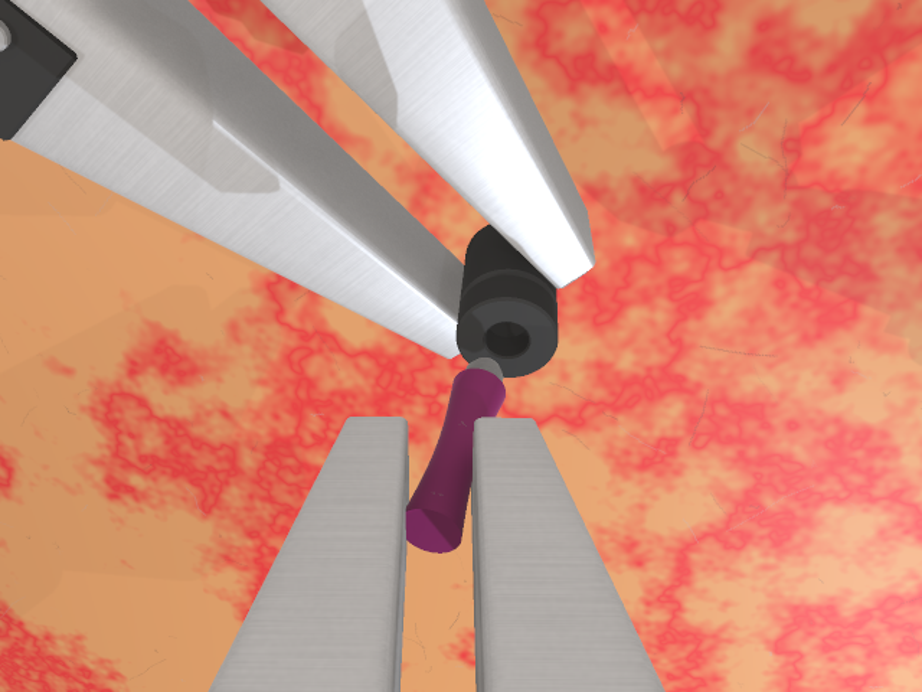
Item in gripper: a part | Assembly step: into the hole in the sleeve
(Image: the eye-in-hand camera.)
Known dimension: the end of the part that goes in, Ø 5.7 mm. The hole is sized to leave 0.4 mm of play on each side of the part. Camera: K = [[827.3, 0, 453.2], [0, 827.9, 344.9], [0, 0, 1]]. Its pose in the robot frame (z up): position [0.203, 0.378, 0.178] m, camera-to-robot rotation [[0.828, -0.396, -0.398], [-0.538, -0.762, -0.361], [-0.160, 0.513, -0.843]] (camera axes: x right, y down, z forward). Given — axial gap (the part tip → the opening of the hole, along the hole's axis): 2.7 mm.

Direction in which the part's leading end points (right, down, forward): [0.25, -0.60, 0.76]
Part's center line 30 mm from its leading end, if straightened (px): (475, 528)
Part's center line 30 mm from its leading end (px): (433, 521)

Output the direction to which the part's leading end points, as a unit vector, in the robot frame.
[0.14, 0.05, -0.99]

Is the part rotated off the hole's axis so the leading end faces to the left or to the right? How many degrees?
Right, 10°

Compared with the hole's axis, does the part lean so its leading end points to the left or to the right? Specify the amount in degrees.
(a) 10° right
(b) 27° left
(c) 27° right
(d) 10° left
a
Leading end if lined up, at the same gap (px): (506, 352)

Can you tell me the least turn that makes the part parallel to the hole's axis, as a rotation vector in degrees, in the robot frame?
[6, 8, 1]
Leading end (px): (486, 368)

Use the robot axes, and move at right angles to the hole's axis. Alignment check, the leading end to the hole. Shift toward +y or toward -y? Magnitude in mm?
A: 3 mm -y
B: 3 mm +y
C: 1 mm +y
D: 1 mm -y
C
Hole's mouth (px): (506, 340)
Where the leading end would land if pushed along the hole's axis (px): (487, 356)

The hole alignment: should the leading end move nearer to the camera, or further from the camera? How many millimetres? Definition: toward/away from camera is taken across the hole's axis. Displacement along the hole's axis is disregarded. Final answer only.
Nearer, 3 mm
